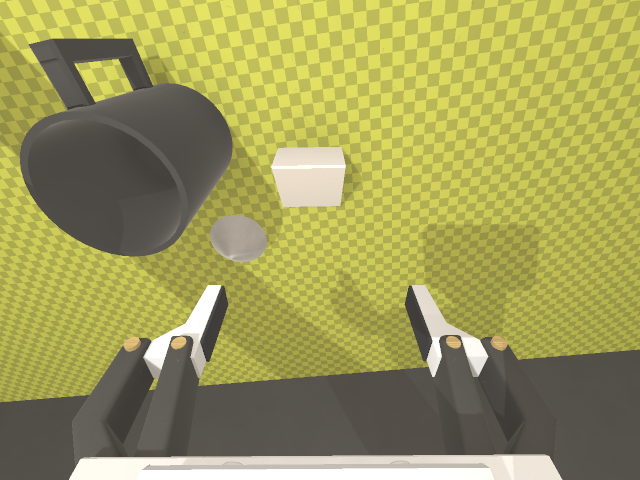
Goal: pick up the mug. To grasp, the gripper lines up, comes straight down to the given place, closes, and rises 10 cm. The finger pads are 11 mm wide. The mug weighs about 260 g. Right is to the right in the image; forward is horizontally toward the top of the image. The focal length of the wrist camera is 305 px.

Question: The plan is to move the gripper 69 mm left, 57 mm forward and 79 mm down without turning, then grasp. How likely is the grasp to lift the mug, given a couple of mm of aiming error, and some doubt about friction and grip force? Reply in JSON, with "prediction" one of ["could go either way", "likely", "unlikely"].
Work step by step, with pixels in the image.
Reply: Open fingertips: [115, 111] and [258, 112]
Their height above the table: 78 mm
Way in: a finger hits the mug at [83, 120].
Answer: {"prediction": "unlikely"}

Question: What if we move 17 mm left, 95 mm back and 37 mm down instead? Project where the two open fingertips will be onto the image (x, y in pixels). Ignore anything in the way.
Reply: [238, 357] and [347, 357]
